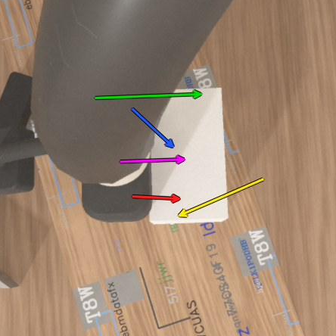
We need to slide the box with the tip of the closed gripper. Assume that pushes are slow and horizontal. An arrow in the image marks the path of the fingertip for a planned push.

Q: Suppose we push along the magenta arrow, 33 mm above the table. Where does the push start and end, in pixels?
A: From [120, 161] to [183, 159]

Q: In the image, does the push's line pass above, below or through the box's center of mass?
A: Through it

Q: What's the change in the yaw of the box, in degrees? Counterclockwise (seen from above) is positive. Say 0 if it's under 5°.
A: 0
